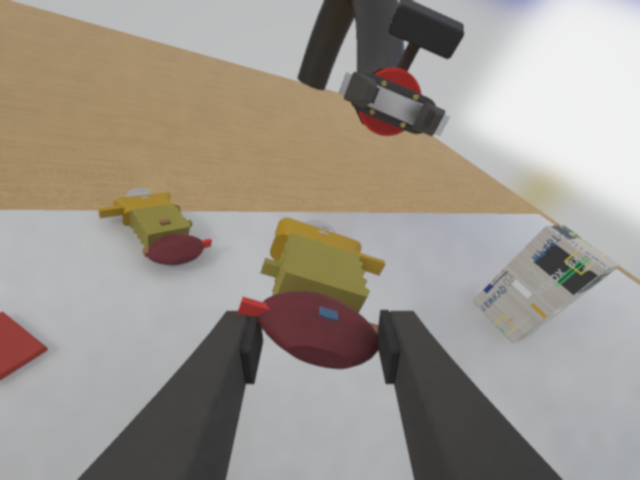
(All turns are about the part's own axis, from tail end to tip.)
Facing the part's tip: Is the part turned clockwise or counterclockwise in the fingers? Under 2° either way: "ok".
counterclockwise
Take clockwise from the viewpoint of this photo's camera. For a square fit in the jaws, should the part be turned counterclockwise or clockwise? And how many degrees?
20.5° counterclockwise
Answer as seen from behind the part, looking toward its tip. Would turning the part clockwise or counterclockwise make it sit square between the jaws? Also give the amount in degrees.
20.5° counterclockwise
